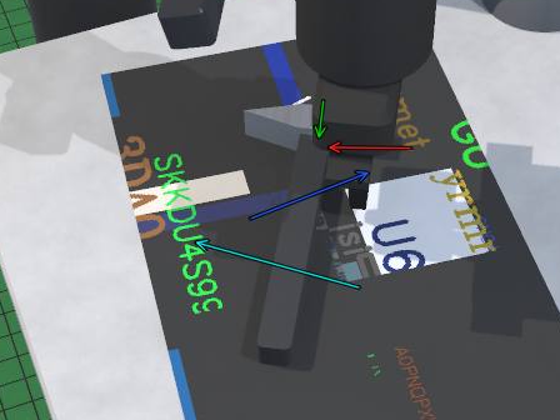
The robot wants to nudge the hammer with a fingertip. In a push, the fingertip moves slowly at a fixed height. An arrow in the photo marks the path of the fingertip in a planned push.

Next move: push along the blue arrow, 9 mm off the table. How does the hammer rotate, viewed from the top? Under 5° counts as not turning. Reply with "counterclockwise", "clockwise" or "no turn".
counterclockwise
